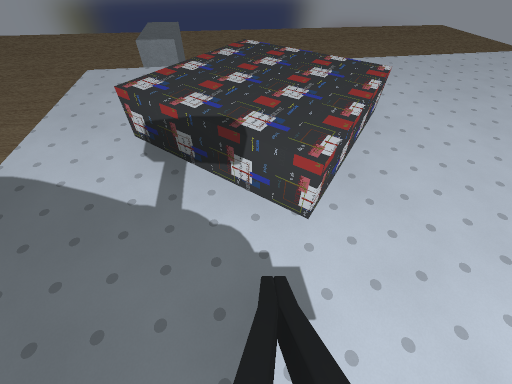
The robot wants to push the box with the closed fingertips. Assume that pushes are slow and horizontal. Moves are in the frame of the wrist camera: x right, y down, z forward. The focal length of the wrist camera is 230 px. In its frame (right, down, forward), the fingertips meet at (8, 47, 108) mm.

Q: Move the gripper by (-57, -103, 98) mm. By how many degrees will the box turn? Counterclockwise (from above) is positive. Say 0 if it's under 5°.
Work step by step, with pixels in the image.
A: The push goes from (273, 292) to (201, 130).
In the image, it goes mostly up.
The center of mass is at (266, 100). Projected to the push's height, it's at (265, 113).
The push's line passes left of the center of mass.
Pushing up, left of the center of mass, turns it clockwise.
Answer: -19

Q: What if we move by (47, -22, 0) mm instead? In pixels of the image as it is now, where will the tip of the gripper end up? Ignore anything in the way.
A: (374, 245)

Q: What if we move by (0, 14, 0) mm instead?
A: (273, 323)
